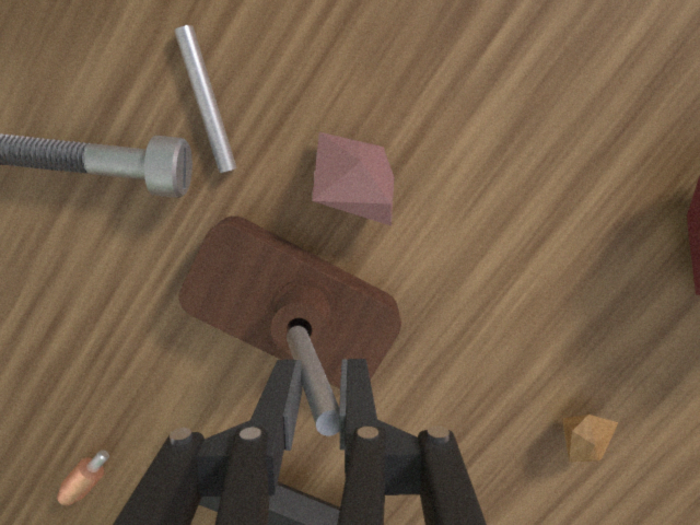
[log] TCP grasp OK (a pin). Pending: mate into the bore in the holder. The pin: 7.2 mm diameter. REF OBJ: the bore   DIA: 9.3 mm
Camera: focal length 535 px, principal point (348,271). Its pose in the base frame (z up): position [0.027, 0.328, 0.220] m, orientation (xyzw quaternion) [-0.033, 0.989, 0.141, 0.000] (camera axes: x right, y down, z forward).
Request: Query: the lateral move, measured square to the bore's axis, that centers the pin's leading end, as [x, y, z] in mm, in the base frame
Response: [0.1, 1.6, 0.0]
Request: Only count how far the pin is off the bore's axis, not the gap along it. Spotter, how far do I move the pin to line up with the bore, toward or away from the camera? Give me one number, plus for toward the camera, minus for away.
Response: -1.6 mm
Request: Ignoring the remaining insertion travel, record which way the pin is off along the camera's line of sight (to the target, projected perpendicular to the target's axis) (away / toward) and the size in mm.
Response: Toward, 1.6 mm
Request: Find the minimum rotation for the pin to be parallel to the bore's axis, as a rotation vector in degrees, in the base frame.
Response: [0, 15, 0]
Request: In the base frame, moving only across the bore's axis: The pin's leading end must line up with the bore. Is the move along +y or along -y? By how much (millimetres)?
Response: +y, 1.6 mm
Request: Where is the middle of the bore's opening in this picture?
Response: (299,329)
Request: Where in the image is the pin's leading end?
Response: (297,335)
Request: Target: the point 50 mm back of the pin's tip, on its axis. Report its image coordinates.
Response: (327,414)
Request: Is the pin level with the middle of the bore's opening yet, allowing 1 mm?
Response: No
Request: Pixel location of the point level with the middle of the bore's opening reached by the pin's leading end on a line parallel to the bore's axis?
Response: (299,325)
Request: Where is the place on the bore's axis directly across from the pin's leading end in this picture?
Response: (296,340)
